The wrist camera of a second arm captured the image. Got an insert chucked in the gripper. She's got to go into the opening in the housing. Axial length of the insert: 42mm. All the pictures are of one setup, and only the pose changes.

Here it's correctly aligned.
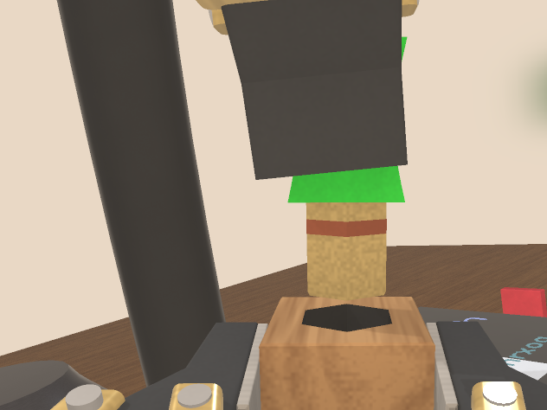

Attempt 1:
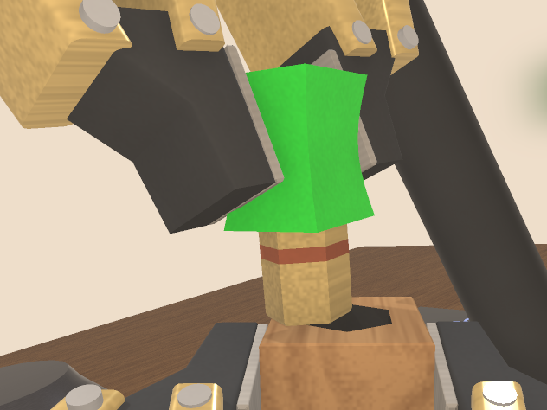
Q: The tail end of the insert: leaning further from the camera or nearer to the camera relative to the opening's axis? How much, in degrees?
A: 0°
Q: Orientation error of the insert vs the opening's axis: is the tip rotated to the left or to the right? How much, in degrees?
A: 3° right
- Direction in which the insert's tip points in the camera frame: [0.06, 0.98, 0.18]

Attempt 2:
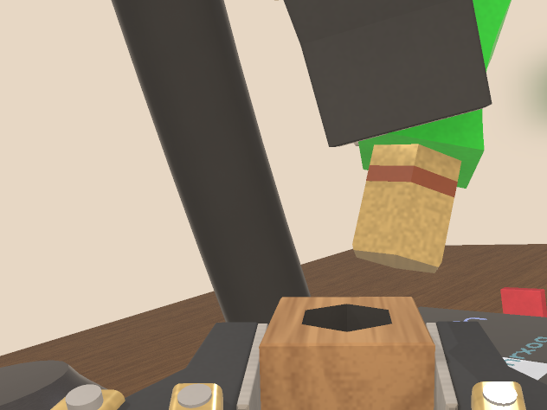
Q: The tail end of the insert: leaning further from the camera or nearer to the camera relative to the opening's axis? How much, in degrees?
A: 18° further
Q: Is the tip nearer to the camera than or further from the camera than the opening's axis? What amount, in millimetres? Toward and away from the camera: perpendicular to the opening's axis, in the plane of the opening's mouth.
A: 13 mm nearer
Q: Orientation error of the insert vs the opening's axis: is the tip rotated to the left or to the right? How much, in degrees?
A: 12° left
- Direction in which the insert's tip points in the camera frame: [-0.21, 0.97, -0.14]

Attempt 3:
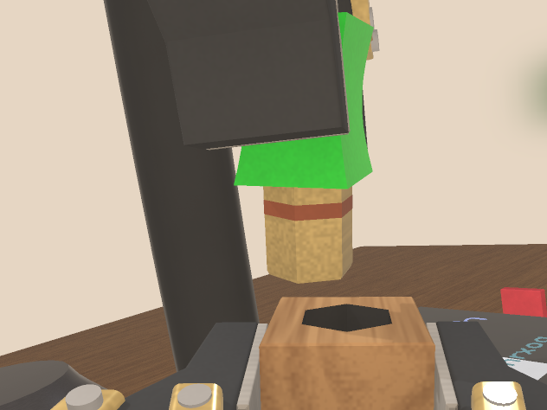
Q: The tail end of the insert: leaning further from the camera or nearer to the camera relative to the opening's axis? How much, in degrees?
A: 6° nearer
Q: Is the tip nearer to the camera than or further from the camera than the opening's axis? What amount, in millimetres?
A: 0 mm
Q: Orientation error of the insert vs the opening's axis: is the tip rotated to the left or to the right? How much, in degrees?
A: 0°
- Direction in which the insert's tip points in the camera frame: [0.00, 0.96, 0.27]

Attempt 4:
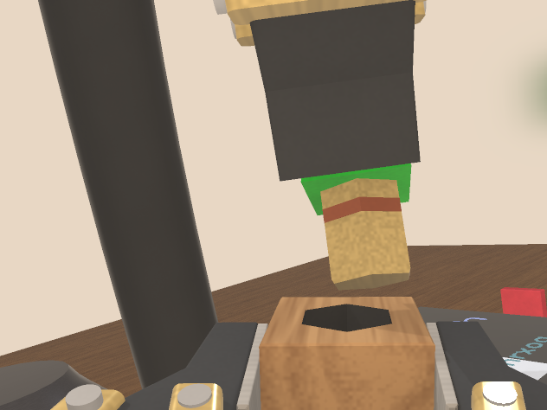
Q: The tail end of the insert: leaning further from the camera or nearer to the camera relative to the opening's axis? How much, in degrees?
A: 23° further
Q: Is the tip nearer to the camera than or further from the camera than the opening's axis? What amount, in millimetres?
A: 2 mm nearer
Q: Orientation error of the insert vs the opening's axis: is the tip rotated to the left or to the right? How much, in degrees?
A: 8° right
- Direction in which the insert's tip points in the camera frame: [0.13, 0.97, -0.22]
